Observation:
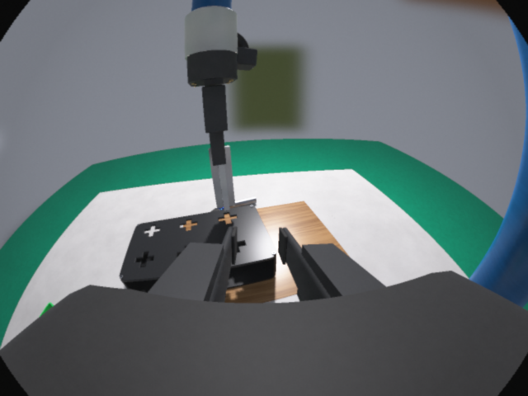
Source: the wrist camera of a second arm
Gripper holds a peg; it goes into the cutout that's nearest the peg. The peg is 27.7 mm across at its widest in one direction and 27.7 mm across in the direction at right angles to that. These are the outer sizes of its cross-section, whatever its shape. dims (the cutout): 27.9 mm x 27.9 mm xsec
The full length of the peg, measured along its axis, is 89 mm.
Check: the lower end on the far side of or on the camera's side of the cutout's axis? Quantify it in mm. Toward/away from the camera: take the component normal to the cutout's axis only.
Hard to tell from this view: probably between 7 mm to the camera's side and 4 mm to the far side. I'd look again from closer, or from another side.

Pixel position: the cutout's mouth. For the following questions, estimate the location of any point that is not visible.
(227, 217)

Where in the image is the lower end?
(226, 206)

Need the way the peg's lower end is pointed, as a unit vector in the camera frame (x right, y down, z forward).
[0.02, 0.86, 0.51]

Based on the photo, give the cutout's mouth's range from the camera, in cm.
29.2 cm

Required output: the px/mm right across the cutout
0.7

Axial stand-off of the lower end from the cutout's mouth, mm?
19 mm

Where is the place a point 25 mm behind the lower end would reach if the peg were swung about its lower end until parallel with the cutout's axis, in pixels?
(224, 191)

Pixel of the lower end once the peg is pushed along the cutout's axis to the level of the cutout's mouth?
(227, 216)

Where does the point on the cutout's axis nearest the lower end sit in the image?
(225, 206)
